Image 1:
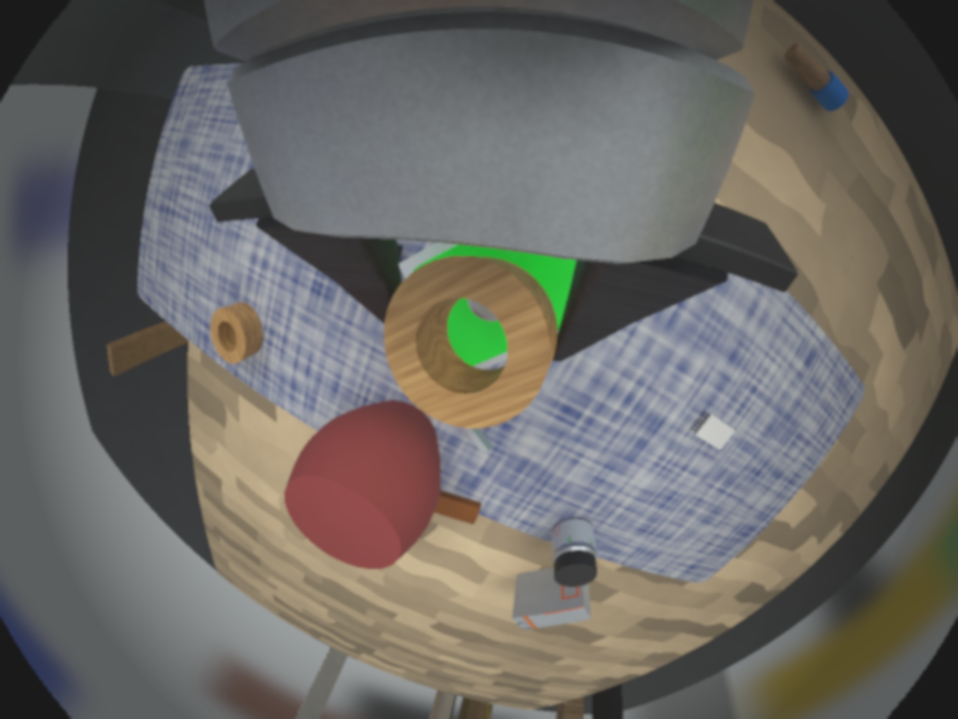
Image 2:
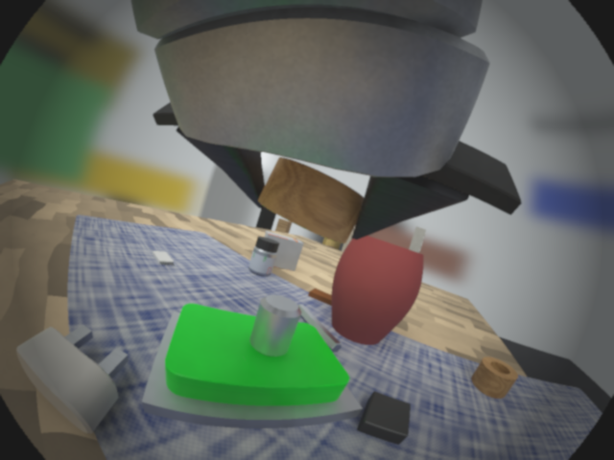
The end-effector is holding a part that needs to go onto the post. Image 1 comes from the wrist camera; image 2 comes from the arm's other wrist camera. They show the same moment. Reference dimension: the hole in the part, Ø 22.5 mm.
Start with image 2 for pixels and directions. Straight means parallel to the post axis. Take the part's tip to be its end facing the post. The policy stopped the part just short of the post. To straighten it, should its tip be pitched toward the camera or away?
Its tip should be pitched toward the camera.
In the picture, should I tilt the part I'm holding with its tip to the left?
No
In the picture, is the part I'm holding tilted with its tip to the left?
Yes
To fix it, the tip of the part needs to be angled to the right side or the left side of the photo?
It needs to be angled to the right side.
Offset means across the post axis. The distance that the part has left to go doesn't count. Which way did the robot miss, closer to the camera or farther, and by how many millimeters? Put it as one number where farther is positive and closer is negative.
+3.4 mm
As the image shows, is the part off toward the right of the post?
No
